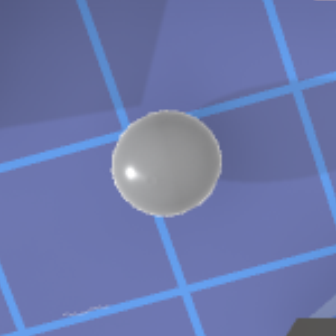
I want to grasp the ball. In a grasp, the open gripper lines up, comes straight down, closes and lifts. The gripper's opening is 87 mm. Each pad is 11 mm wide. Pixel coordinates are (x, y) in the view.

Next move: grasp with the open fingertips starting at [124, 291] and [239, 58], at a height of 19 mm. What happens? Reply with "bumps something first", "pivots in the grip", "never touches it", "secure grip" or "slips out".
secure grip
